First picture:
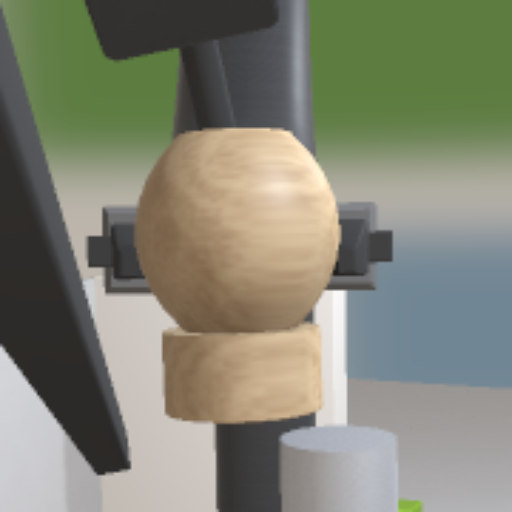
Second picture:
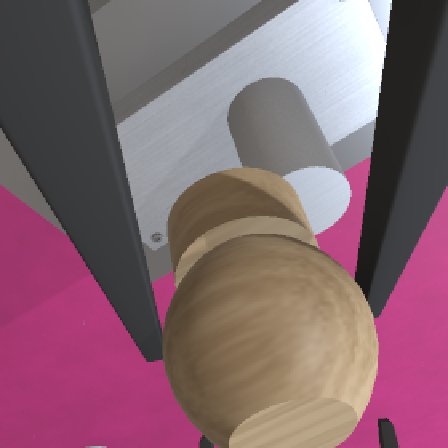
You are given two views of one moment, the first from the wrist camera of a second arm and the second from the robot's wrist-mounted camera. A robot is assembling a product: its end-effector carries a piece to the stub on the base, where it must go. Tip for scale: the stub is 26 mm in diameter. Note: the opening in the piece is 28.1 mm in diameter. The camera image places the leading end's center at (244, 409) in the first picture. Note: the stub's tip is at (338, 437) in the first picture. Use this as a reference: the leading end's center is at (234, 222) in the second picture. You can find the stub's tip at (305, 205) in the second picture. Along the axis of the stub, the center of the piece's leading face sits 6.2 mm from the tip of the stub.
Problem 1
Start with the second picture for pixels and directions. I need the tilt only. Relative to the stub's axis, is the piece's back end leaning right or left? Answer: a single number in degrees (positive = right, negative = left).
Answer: 0
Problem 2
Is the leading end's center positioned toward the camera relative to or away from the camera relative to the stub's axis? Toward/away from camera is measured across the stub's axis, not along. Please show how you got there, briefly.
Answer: The second picture: leading end at (234, 222), stub at (305, 205)
The first picture: leading end at (244, 409), stub at (338, 437)
Let g be the gap along the axis, d the offset away from the second picture's camera, and s the offset to the right in the second picture
s ≈ -19.2 mm
In the second picture it looks -3.0 mm out along the axis: 0.71 g + 0.7 d + 0.06 s = -3.0
In the first picture it looks 6.5 mm out along the axis: 0.97 g - 0.21 d + 0.07 s = 6.5
Solving: g = 6.2 mm, d = -8.9 mm
Answer: Toward
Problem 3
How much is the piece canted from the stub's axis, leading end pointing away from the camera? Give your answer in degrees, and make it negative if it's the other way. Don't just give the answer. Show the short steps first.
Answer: Leading end at (234, 222)
50 mm back along its center line: (279, 385)
If it were straight, that would be at (283, 388)
The difference has a component of 4.4 px toward the camera
At about 2.47 px/mm, that's 4.4 / 2.47 = 1.8 mm
Its back end leans asin(1.8 / 50) = 2° that way, so its leading end points away from the camera
Answer: +2
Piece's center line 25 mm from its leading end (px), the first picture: (240, 298)
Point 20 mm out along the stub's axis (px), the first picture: (337, 348)
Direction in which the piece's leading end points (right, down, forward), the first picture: [0.03, 1.00, 0.07]
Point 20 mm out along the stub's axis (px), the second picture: (327, 257)
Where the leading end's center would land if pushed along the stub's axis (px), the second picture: (230, 207)
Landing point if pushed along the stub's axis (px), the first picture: (244, 436)
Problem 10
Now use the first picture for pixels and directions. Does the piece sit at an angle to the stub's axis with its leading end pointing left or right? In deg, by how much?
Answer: 1° right
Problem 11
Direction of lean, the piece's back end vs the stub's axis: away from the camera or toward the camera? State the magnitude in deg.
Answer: 2° away
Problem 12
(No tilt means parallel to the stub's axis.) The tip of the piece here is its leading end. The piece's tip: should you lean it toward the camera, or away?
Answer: away
